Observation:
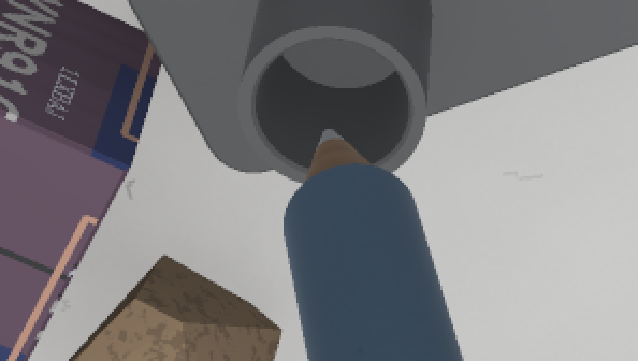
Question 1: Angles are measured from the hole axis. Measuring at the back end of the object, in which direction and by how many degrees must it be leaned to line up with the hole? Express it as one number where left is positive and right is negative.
+11°
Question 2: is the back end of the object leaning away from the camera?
no
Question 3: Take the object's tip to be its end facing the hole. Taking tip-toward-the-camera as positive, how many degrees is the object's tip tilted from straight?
-3 degrees
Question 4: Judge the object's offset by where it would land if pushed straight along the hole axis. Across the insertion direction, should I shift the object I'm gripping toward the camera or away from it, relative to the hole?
I should shift it toward the camera.
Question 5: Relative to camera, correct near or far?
Near
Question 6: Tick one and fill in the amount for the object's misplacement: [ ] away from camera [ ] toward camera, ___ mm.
Away from camera, 3 mm
